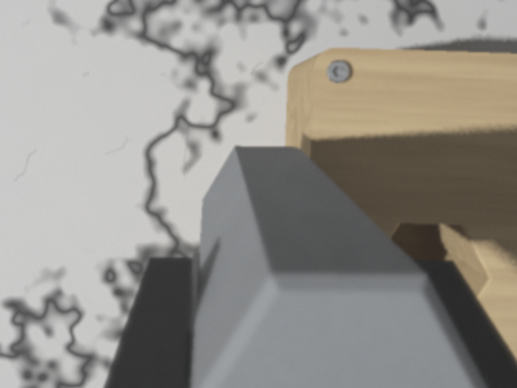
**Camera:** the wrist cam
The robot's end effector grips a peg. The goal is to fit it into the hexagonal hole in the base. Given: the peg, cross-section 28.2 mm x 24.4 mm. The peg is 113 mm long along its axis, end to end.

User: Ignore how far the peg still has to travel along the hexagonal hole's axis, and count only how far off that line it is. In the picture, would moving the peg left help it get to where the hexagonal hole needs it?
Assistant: No

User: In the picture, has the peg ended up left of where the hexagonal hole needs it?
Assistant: Yes

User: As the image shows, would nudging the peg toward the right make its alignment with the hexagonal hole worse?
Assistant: No

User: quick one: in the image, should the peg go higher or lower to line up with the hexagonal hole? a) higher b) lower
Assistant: b

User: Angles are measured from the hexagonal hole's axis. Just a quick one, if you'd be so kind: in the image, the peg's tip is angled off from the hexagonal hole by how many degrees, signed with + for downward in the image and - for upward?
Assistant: -3°

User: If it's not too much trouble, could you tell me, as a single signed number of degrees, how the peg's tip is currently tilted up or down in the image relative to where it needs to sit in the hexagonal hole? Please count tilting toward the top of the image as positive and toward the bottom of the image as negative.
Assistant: +3°

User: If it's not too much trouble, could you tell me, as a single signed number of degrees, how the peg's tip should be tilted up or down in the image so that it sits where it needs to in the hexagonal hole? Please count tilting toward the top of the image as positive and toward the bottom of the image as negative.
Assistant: -3°
